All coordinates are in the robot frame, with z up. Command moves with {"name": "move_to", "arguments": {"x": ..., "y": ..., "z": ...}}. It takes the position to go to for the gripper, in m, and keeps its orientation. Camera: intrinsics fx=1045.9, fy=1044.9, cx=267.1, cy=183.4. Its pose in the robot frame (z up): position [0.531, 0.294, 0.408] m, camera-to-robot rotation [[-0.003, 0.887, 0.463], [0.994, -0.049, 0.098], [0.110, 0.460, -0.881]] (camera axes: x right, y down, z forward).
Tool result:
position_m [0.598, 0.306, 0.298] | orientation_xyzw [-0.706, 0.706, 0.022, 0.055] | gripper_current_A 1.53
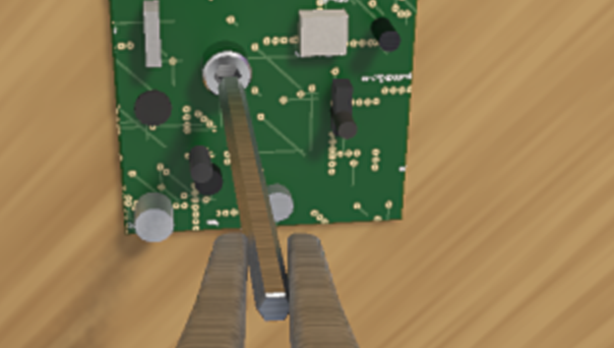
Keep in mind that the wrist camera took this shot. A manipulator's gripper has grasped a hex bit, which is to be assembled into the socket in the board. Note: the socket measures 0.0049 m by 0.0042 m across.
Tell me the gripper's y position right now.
0.306 m
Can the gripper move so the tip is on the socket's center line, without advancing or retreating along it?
{"name": "move_to", "arguments": {"x": 0.598, "y": 0.306, "z": 0.298}}
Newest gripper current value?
1.53 A
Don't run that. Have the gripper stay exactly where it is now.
{"name": "move_to", "arguments": {"x": 0.598, "y": 0.306, "z": 0.298}}
